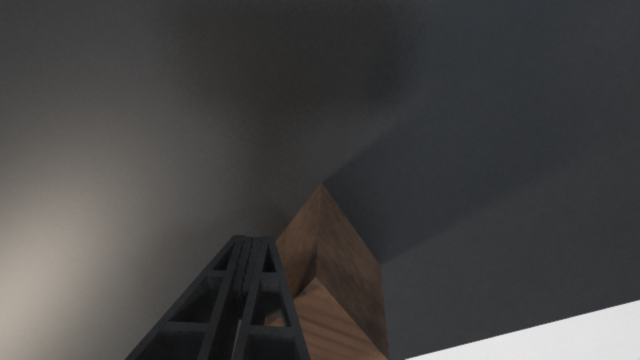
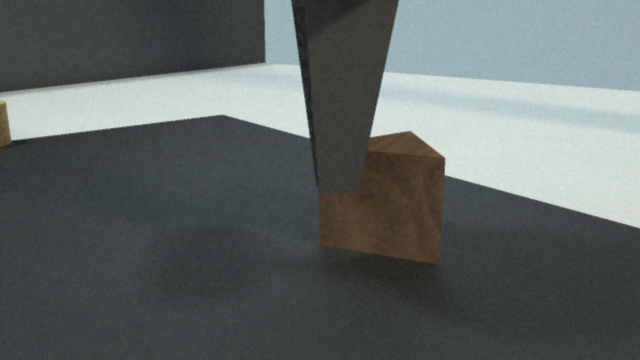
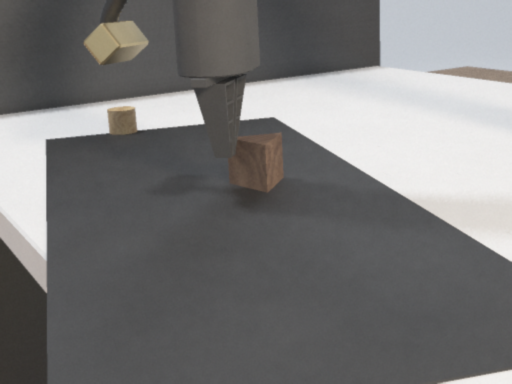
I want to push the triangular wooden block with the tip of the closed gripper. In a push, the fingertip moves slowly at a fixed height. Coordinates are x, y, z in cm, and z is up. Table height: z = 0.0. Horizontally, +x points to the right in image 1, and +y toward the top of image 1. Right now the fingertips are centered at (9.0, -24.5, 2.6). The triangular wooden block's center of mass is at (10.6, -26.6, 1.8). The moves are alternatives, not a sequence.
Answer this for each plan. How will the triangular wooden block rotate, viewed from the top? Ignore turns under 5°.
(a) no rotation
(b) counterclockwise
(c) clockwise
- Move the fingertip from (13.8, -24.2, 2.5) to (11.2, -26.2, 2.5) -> a
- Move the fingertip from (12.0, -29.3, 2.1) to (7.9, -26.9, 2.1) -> c
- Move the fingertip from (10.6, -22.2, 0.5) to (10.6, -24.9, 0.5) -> a
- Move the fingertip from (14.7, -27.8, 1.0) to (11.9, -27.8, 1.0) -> c
